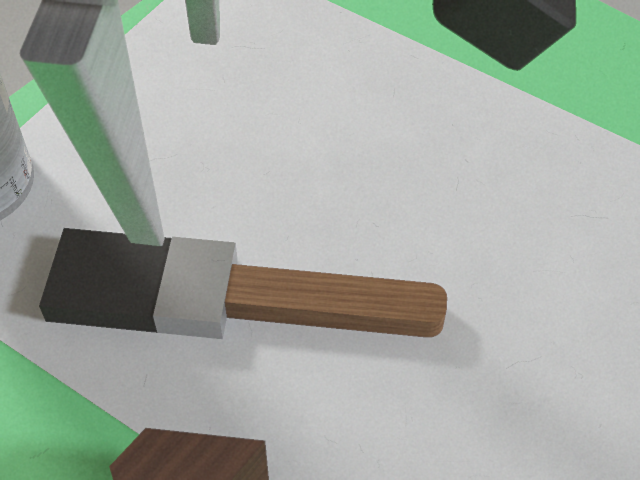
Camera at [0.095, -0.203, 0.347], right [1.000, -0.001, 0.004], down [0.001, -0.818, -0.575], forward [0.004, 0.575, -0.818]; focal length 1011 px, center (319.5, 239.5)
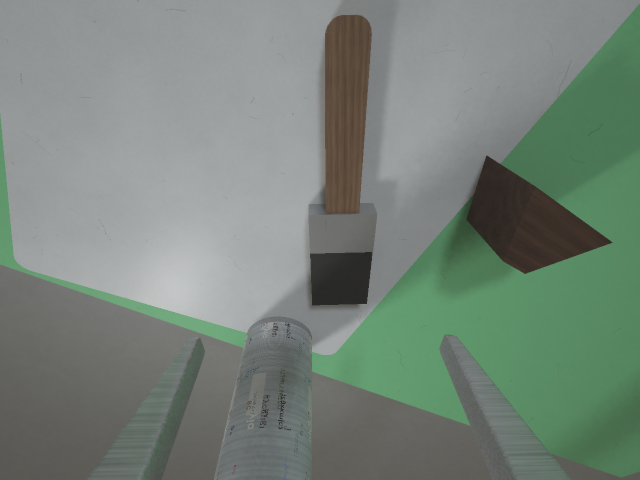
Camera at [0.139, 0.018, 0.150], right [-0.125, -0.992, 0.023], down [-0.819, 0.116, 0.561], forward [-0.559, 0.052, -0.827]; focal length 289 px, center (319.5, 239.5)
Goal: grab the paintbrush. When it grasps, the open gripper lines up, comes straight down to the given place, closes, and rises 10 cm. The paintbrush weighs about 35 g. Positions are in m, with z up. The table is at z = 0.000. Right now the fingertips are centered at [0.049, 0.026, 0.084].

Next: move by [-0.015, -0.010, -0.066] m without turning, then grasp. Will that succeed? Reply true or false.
false

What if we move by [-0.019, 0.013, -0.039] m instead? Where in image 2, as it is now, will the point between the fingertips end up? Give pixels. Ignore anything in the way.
[300, 303]

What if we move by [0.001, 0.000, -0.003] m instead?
[323, 335]

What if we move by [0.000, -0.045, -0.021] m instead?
[426, 289]
